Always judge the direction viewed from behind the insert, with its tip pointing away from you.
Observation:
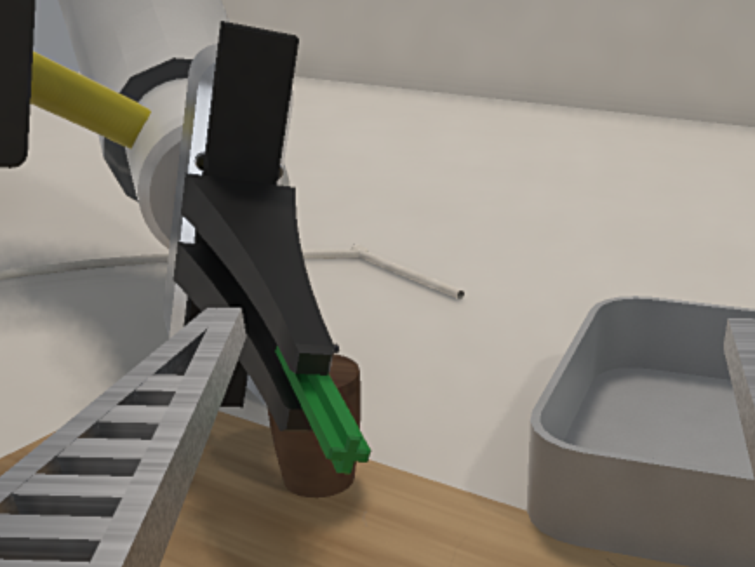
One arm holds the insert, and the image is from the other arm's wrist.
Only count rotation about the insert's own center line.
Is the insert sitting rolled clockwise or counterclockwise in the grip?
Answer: Counterclockwise
